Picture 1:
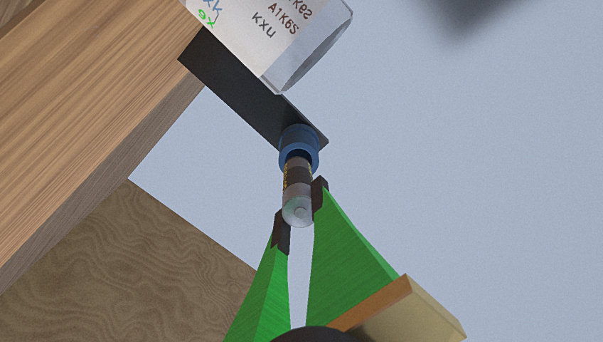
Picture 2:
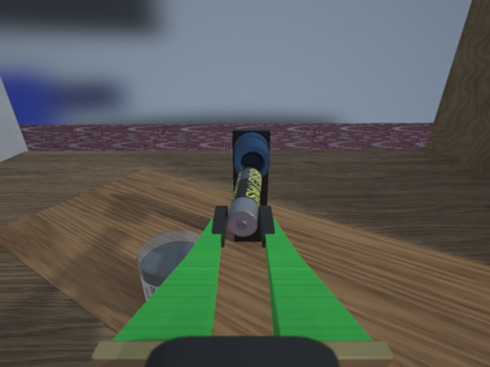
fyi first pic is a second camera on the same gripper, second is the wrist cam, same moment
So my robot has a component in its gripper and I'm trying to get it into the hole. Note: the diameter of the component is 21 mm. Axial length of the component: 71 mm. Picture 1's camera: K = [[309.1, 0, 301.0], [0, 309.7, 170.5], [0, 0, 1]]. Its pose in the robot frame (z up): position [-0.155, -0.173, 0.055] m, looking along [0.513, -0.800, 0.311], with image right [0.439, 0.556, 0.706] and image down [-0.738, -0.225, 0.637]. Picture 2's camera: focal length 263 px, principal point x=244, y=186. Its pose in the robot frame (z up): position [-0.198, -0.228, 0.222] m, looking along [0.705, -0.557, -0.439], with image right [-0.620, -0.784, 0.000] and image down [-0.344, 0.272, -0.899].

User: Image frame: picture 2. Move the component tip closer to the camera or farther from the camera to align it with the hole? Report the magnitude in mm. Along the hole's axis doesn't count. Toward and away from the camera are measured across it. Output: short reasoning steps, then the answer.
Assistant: Picture 2: leading end at x=250, y=177, hole at x=252, y=163
Picture 1: leading end at x=297, y=169, hole at x=298, y=161
Let g be the gap along the axis, d the offset away from picture 2's camera, and s the offset to the right in picture 2
s ≈ -2.9 mm
In picture 2 it looks 12.0 mm out along the axis: 0.36 g + 0.93 d + 0.01 s = 12.0
In picture 1 it looks 5.8 mm out along the axis: 0.41 g - 0.58 d + 0.7 s = 5.8
Solving: g = 24.2 mm, d = 3.6 mm
Final answer: 3.6 mm closer
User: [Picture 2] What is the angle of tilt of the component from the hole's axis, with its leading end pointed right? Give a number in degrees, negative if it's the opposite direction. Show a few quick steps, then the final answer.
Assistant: Leading end at x=250, y=177
50 mm back along its center line: x=244, y=207
If it were straight, that would be at x=251, y=205
The difference has a component of 6.8 px left
At about 1.38 px/mm, that's 6.8 / 1.38 = 4.9 mm
Its back end leans asin(4.9 / 50) = 6° that way, so its leading end points right
Final answer: +6
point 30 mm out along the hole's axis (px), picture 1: x=298, y=178
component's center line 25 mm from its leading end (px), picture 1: x=298, y=181
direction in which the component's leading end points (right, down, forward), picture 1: [-0.04, -0.35, 0.94]
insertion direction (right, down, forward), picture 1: [0.00, -0.44, 0.90]
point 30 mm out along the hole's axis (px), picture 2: x=253, y=176
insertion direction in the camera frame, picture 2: [0.00, -0.44, 0.90]
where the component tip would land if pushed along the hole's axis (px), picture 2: x=249, y=167
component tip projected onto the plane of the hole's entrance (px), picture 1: x=297, y=156
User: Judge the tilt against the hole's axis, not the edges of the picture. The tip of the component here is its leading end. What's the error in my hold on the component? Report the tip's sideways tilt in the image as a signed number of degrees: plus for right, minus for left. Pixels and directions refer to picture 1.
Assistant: -2°
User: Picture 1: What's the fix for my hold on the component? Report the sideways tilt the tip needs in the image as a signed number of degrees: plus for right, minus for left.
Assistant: 2°
